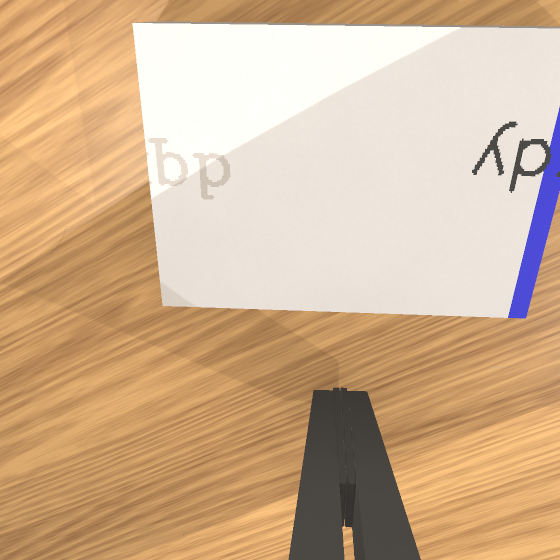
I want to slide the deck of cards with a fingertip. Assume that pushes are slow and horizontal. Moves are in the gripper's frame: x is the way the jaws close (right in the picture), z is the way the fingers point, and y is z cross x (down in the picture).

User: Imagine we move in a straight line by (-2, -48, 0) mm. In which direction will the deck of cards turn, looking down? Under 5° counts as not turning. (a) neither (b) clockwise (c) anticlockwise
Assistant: a
